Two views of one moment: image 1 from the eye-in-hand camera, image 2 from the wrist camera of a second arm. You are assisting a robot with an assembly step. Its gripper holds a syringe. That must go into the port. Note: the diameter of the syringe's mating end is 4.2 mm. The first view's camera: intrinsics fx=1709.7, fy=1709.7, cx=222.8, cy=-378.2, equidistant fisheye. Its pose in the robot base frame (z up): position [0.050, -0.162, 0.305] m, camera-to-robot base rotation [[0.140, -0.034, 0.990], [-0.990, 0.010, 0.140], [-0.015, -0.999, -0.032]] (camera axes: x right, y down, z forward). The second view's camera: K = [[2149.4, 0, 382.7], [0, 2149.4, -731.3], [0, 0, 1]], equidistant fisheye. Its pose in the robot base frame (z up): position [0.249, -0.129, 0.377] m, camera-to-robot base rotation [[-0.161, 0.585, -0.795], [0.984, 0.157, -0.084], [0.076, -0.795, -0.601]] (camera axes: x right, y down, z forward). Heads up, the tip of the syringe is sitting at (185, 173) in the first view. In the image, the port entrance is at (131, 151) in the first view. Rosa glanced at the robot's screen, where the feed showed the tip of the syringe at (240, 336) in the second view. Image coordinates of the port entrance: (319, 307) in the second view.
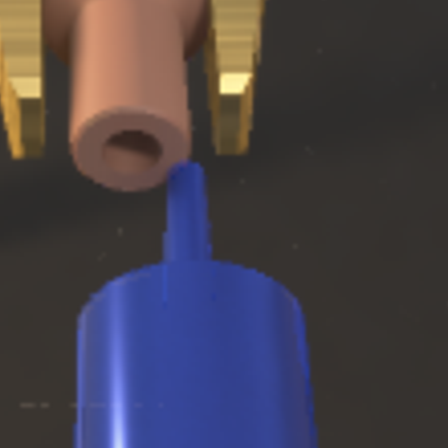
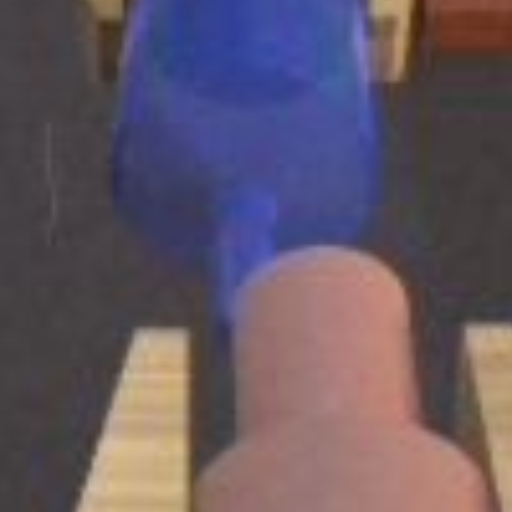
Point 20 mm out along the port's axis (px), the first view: (139, 322)
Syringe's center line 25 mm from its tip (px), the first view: (194, 399)
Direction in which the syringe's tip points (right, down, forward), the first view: [-0.04, -0.48, 0.88]
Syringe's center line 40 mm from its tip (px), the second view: (244, 19)
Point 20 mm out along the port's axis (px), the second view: (304, 122)
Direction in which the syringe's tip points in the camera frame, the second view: [0.05, 0.18, -0.98]
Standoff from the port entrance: 0.2 mm
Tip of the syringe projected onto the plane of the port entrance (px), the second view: (240, 339)
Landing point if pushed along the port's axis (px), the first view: (185, 171)
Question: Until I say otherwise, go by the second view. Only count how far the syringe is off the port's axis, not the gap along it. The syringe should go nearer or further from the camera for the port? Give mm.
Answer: Nearer, 2.4 mm.
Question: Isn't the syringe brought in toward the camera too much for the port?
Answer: No
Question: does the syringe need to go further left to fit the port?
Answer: no
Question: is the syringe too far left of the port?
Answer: yes
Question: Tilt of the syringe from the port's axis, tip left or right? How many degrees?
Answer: Left, 1°
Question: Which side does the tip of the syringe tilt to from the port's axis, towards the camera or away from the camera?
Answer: Towards
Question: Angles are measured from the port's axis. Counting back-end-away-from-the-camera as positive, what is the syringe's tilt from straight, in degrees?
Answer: 3 degrees
